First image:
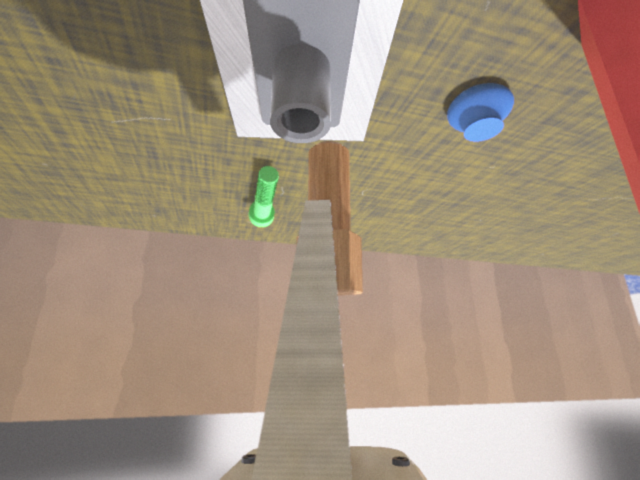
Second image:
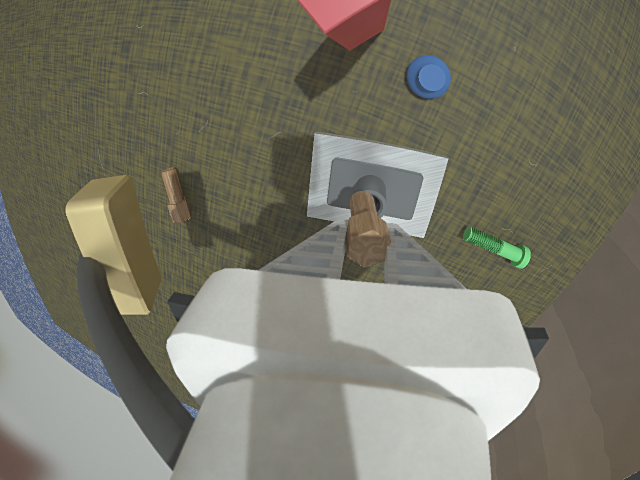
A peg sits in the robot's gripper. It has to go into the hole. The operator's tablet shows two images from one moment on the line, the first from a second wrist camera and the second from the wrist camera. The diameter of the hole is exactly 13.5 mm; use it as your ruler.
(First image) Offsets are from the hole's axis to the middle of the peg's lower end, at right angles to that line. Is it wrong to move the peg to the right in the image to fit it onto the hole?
Yes

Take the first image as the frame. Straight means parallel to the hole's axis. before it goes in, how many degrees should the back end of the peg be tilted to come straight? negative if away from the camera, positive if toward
+7°

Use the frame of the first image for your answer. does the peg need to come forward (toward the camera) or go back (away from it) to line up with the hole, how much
back, 5.2 mm
